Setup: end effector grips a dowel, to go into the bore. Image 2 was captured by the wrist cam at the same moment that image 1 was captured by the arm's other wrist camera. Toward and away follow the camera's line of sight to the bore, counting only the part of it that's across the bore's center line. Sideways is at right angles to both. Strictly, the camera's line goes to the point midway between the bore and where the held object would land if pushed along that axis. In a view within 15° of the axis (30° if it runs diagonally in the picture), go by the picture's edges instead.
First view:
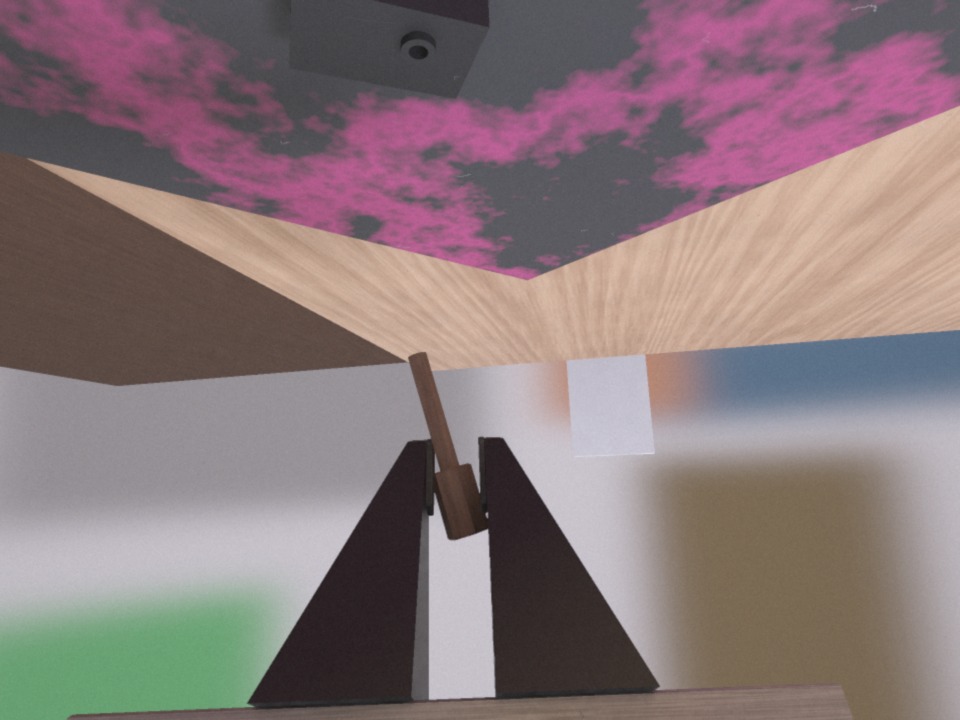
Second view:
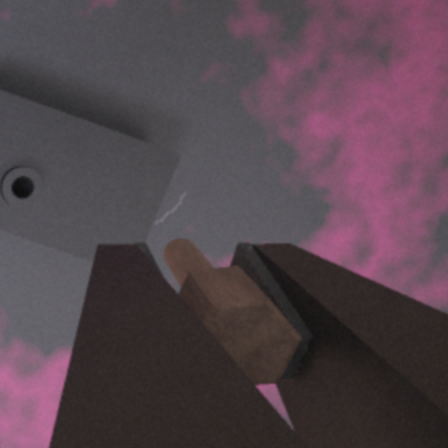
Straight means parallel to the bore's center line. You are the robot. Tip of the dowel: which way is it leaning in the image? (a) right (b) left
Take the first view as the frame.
b
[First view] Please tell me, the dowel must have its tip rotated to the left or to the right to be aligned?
To the right.
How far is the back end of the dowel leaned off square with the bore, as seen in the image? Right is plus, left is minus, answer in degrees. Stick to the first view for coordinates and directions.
15°
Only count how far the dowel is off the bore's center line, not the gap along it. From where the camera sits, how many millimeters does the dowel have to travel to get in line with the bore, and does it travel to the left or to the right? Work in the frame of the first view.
2 mm, to the right
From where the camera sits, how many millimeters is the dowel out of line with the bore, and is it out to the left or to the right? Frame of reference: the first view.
2 mm, to the left
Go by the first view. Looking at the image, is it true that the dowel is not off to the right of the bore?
Yes
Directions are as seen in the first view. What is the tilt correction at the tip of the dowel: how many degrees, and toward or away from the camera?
3° toward the camera
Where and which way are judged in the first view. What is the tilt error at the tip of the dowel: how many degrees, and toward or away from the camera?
3° away from the camera
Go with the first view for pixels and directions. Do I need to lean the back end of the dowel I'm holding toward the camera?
No.
